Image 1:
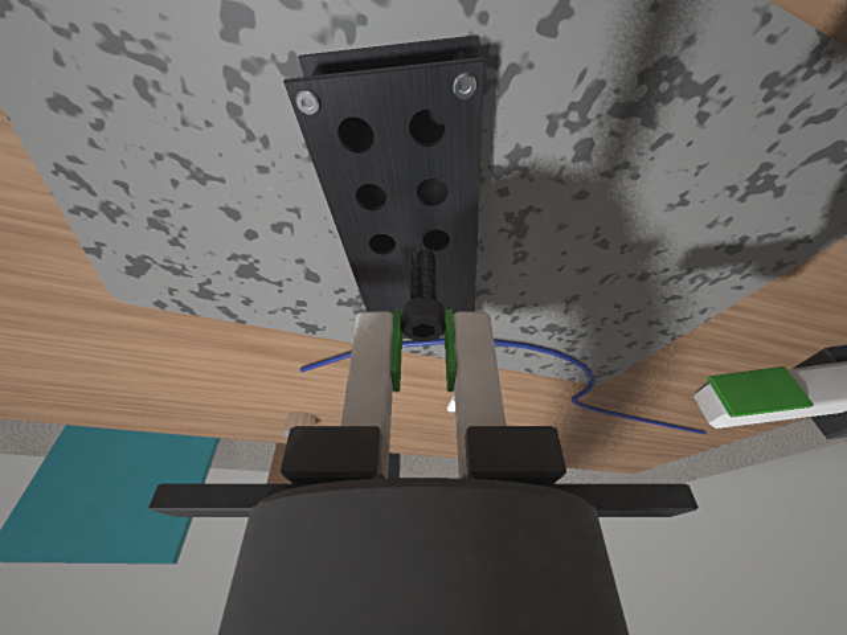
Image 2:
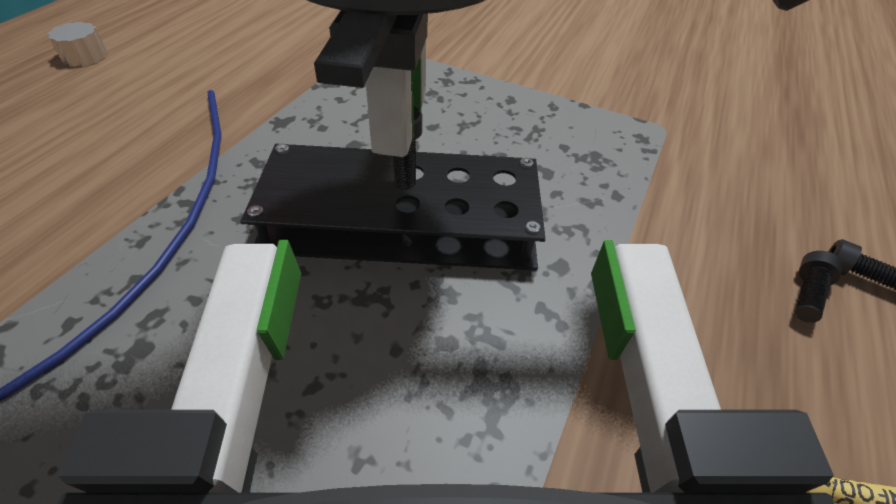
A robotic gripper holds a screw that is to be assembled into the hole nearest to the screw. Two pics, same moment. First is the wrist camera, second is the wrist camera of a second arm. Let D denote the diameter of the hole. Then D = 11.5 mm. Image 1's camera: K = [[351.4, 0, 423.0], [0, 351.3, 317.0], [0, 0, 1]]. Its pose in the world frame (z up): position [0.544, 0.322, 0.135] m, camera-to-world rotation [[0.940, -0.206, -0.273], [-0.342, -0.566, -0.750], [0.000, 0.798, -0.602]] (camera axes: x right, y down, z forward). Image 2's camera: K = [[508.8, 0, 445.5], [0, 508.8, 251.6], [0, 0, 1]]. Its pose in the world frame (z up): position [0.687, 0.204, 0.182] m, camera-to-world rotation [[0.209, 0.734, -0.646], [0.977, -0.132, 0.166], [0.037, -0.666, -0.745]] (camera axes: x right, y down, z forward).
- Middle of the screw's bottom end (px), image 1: (423, 257)
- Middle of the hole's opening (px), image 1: (436, 240)
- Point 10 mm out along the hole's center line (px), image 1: (436, 257)
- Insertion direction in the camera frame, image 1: [0.00, -0.80, 0.60]
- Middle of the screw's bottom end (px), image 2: (405, 183)
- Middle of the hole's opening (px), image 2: (407, 203)
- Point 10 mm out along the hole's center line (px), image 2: (407, 187)
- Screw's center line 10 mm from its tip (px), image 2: (404, 165)
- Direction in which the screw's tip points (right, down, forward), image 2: [-0.04, 0.67, 0.74]
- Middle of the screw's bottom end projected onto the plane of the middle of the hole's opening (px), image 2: (405, 195)
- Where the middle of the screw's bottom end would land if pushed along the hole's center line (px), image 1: (423, 244)

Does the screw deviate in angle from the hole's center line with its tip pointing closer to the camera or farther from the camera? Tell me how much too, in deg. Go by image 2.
0°

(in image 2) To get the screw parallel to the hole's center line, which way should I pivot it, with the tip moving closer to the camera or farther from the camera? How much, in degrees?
0°

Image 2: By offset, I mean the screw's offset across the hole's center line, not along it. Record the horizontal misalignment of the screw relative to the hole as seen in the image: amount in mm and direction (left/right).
0.9 mm left

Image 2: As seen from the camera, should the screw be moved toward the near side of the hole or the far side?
near

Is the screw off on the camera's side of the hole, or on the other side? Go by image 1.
the other side

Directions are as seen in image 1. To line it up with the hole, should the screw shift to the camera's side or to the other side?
the camera's side
